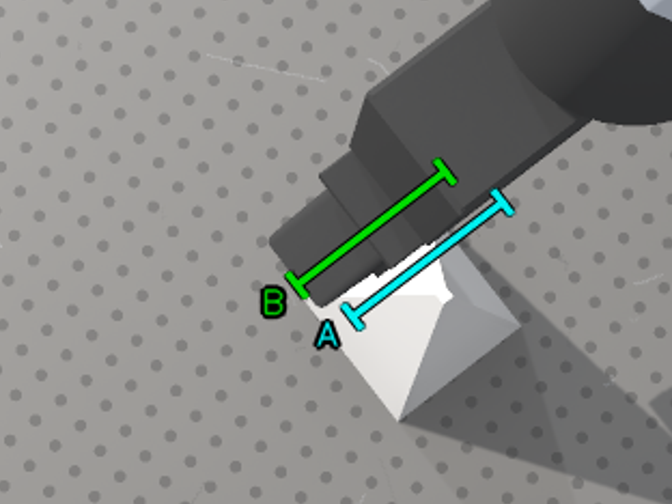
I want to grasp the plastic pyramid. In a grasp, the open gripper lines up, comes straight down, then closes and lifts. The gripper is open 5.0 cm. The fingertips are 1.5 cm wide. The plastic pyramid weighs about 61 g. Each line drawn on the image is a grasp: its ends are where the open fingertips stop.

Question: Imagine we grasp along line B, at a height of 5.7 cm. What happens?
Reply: The fingers miss it, and close on air.
